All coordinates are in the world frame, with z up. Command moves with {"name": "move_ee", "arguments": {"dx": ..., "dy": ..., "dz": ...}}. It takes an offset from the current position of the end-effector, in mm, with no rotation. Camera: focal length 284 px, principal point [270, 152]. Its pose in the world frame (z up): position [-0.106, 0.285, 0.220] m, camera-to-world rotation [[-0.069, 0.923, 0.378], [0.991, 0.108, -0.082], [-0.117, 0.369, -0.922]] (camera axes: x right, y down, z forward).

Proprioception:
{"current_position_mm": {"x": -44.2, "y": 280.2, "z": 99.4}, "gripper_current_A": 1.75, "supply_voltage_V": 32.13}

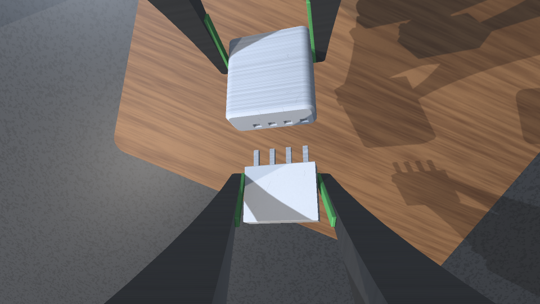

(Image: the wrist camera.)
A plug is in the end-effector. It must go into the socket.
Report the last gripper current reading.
1.75 A
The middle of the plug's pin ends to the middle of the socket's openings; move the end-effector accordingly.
{"name": "move_ee", "arguments": {"dx": -10.1, "dy": -1.8, "dz": -8.9}}
